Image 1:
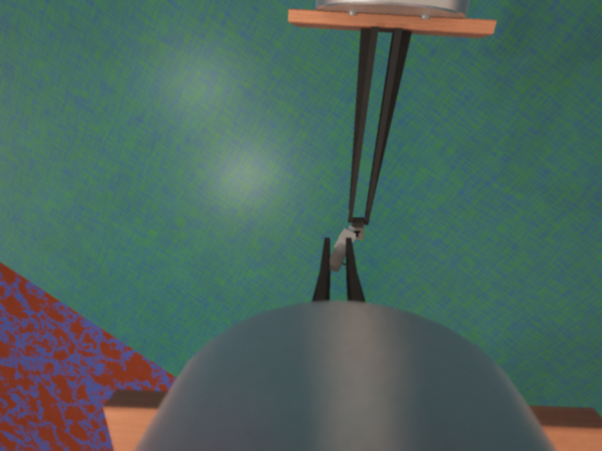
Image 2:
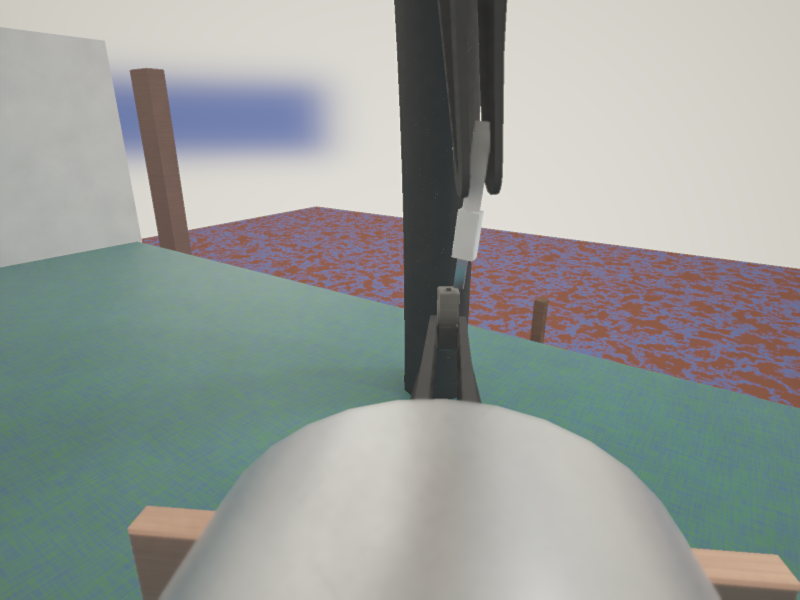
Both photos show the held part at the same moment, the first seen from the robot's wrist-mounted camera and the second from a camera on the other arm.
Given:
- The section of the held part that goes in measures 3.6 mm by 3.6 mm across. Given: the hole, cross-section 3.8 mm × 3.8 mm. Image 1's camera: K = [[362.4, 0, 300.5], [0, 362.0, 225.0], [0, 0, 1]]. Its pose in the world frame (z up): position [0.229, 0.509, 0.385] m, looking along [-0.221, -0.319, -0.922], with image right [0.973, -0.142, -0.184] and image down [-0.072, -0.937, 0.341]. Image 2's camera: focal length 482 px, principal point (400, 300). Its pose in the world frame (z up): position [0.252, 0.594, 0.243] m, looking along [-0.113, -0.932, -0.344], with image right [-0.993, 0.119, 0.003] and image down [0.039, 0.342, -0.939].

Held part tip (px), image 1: (351, 229)
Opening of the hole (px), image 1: (357, 233)
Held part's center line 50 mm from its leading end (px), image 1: (334, 263)
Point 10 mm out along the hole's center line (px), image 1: (356, 239)
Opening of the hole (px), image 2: (448, 289)
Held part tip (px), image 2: (459, 287)
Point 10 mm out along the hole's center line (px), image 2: (449, 263)
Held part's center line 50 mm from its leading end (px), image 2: (481, 139)
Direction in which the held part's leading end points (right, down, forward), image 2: [-0.09, 0.92, 0.38]
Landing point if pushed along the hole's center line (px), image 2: (459, 292)
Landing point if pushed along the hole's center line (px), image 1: (351, 228)
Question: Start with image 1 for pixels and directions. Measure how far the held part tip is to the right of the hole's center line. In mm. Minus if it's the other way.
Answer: -3.8
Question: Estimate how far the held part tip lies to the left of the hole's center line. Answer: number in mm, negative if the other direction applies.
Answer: 3.8
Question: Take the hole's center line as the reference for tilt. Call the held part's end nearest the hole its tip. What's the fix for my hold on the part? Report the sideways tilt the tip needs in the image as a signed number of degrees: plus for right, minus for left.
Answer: -5.3°
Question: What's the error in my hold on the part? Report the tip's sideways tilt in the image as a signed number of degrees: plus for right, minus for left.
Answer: 5.3°
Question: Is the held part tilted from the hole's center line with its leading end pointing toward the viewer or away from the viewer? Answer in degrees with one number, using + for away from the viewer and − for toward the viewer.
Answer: -0.5
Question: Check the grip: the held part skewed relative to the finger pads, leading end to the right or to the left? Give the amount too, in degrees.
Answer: Right, 10.4°
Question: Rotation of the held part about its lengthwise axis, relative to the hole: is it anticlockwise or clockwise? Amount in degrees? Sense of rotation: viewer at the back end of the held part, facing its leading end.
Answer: Hard to tell from this view: probably between 54.0° clockwise and 14.0° clockwise. I'd look again from closer, or from another side.
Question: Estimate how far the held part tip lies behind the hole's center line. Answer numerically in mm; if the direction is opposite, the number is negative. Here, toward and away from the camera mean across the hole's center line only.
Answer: -2.9
